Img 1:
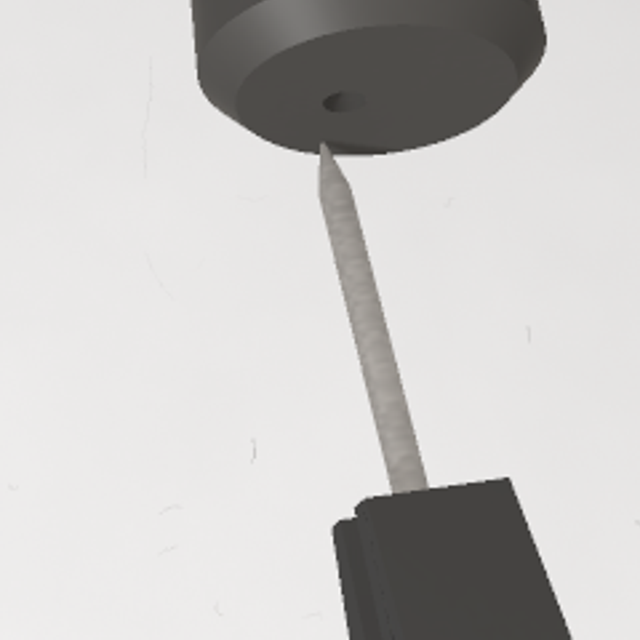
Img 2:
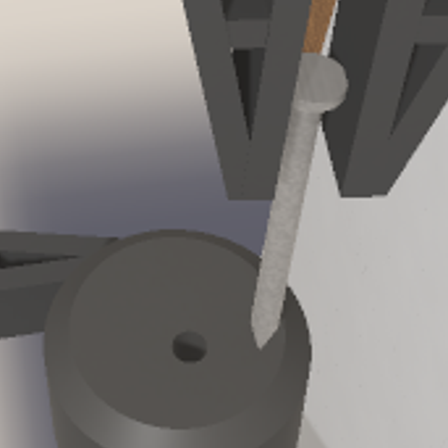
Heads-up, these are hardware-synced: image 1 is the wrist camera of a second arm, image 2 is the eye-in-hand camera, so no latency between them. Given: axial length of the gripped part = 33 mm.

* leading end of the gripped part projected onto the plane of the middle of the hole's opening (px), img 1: (322, 141)
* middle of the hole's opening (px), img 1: (344, 102)
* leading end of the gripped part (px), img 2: (259, 347)
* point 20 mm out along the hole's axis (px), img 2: (193, 221)
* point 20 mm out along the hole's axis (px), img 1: (389, 394)
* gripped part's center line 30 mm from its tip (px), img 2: (306, 103)
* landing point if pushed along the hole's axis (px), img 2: (259, 348)
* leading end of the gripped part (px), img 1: (322, 143)
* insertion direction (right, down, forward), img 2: [0.09, 0.63, 0.77]
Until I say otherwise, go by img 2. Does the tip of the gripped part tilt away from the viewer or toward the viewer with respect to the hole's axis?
toward
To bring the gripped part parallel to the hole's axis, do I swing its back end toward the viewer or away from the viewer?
toward
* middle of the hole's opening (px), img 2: (189, 346)
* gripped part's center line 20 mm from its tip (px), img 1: (395, 430)
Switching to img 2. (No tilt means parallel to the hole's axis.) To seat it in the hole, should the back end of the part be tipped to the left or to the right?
left
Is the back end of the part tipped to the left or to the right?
right
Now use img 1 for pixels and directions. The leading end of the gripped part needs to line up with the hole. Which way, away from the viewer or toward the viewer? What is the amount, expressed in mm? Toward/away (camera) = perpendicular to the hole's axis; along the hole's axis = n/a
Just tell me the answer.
toward, 6 mm
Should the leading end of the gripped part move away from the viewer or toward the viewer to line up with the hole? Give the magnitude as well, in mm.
toward, 6 mm
